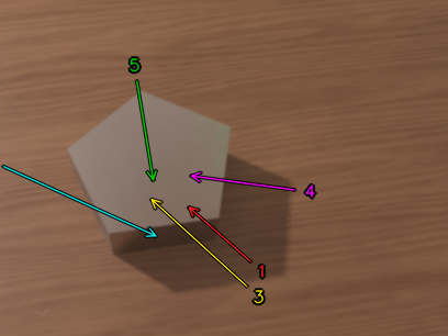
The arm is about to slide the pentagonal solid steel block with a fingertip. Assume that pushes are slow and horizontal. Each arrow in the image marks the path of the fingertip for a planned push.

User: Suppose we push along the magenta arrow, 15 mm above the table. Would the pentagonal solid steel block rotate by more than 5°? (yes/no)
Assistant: no
